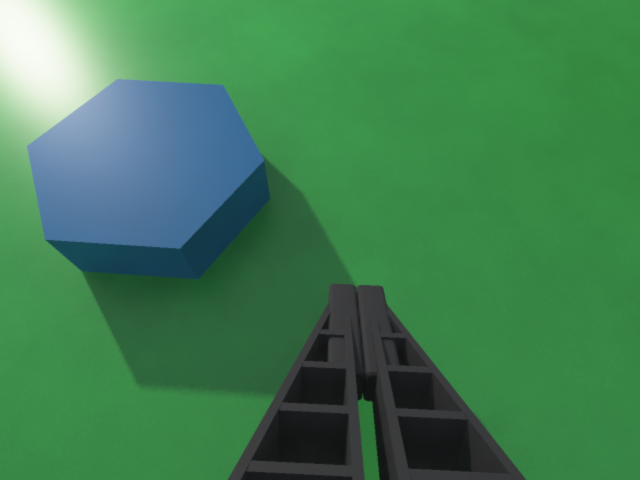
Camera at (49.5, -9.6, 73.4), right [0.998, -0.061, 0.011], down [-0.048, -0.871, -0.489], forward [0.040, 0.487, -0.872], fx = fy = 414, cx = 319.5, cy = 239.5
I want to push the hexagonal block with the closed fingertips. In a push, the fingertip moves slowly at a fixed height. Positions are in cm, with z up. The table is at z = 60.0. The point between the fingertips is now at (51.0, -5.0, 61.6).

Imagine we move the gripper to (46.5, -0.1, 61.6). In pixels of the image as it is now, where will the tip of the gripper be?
(218, 172)

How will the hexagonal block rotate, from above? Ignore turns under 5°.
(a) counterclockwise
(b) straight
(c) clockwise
a
